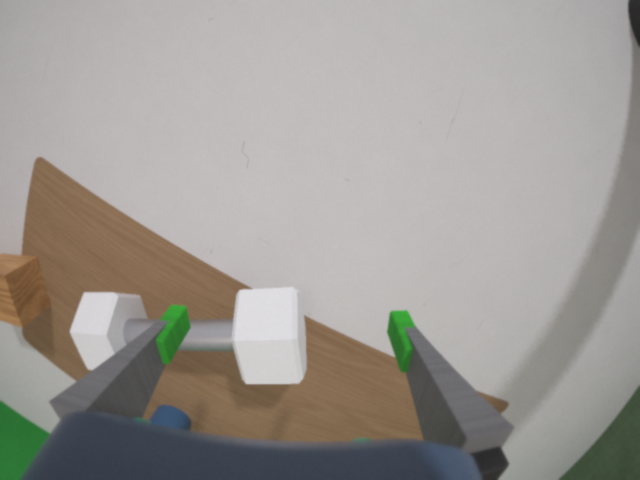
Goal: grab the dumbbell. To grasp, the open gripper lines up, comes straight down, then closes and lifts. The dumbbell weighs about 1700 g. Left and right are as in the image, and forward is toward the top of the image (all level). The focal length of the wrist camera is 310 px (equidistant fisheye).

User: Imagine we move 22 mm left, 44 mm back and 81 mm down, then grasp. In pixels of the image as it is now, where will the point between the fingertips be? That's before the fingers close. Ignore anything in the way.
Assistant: (266, 310)

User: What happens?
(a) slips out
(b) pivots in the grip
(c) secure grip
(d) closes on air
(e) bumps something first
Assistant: a

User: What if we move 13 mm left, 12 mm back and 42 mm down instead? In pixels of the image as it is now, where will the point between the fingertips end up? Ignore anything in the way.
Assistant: (269, 294)

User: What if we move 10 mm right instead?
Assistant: (315, 322)

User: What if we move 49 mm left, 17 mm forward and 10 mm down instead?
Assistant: (164, 265)

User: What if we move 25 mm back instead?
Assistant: (289, 372)

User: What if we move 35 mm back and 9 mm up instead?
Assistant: (289, 406)

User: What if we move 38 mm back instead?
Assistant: (291, 394)

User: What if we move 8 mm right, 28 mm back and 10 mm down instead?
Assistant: (309, 362)

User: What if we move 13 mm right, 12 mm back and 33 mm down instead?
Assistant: (321, 305)
